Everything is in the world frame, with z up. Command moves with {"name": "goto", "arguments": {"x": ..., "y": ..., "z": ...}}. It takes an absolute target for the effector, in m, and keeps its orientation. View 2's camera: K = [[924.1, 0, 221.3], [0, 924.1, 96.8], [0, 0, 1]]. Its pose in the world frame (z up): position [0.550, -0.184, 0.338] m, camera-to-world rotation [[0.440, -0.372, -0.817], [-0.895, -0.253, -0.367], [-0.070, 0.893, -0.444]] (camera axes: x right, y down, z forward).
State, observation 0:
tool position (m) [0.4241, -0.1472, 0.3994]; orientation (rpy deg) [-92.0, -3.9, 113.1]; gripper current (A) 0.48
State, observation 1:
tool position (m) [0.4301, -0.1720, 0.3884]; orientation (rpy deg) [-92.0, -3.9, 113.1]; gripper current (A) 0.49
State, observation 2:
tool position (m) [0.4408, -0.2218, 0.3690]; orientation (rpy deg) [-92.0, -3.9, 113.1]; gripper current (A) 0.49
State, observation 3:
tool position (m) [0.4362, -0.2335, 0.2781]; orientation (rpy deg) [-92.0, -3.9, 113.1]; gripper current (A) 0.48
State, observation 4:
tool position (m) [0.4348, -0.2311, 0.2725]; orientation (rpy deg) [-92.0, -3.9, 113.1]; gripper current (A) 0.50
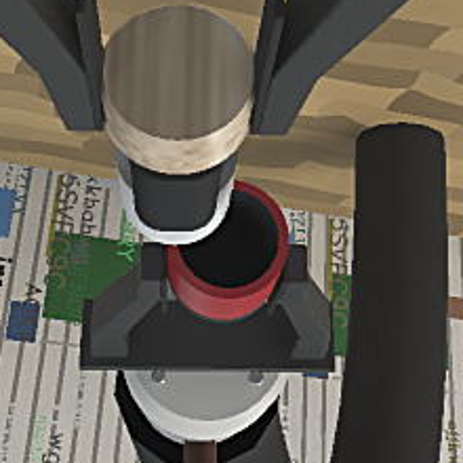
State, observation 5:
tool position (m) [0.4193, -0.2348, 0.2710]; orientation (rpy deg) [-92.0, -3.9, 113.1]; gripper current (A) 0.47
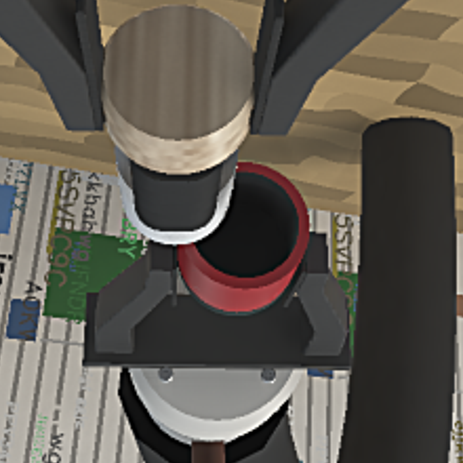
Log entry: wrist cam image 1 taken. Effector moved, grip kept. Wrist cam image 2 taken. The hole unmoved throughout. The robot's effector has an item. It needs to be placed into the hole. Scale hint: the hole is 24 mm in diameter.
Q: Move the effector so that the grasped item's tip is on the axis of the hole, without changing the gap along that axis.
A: {"name": "goto", "arguments": {"x": 0.4252, "y": -0.2492, "z": 0.2759}}
